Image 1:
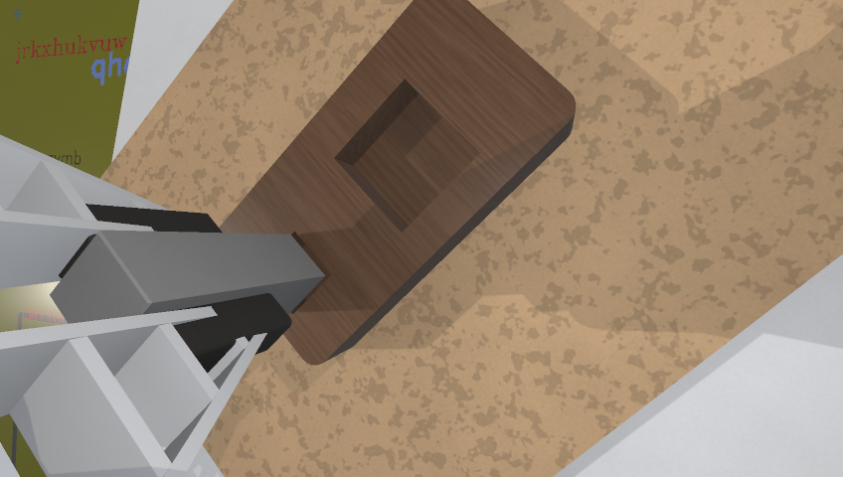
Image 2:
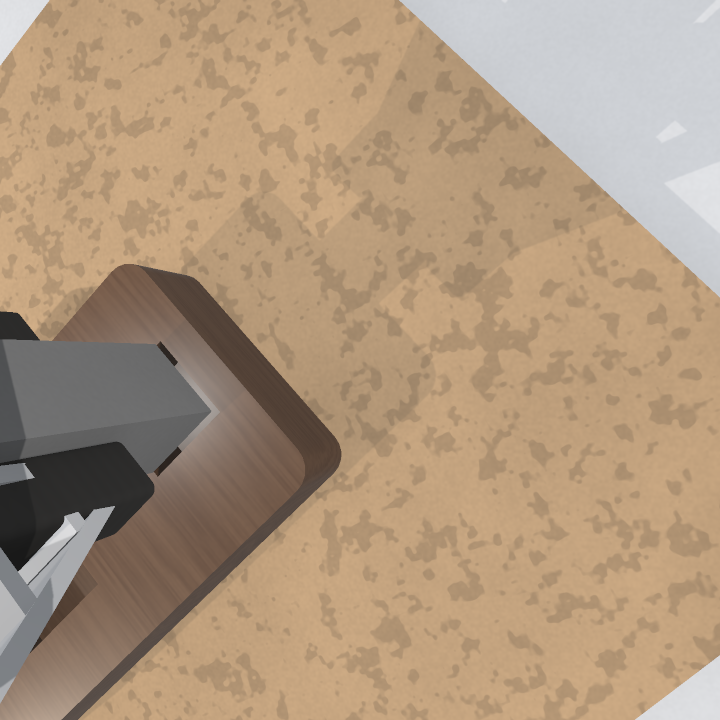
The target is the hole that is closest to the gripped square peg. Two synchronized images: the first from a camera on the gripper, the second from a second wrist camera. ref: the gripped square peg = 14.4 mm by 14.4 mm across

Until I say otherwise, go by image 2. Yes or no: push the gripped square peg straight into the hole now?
Yes. It's lined up and straight, so slide it straight in.
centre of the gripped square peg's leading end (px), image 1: (290, 274)
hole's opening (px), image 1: (293, 272)
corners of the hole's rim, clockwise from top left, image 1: (294, 230), (331, 274), (292, 314), (258, 271)
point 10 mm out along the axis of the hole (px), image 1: (269, 275)
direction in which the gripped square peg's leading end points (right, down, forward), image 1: [0.28, 0.00, 0.96]
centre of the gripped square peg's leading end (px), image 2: (155, 408)
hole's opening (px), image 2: (159, 408)
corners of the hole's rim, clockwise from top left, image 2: (160, 341), (220, 412), (157, 476), (101, 406)
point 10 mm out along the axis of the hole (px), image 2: (120, 413)
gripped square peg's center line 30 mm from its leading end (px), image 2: (8, 426)
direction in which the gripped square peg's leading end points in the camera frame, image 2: [0.28, 0.00, 0.96]
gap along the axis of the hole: 1.2 mm
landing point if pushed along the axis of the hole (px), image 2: (159, 407)
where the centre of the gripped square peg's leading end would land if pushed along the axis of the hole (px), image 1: (293, 273)
